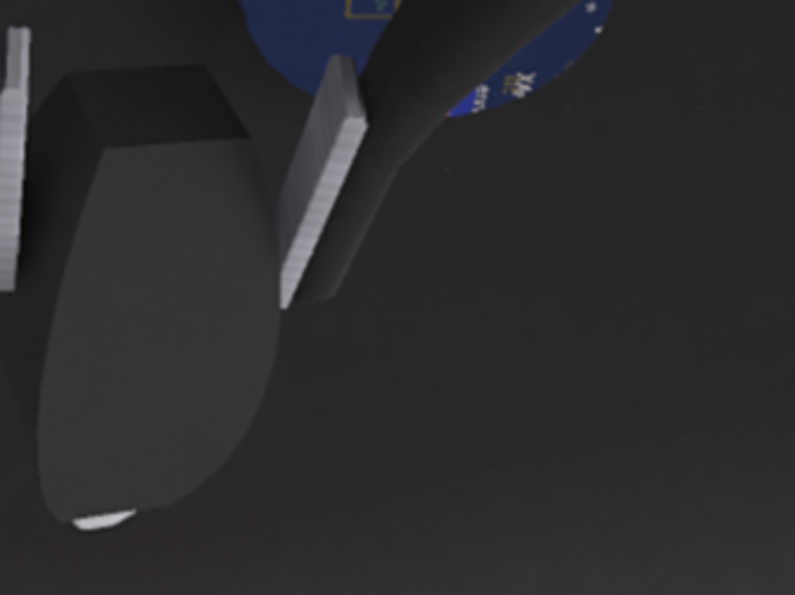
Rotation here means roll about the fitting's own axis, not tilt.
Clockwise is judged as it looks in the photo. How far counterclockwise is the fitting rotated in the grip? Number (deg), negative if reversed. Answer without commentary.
15
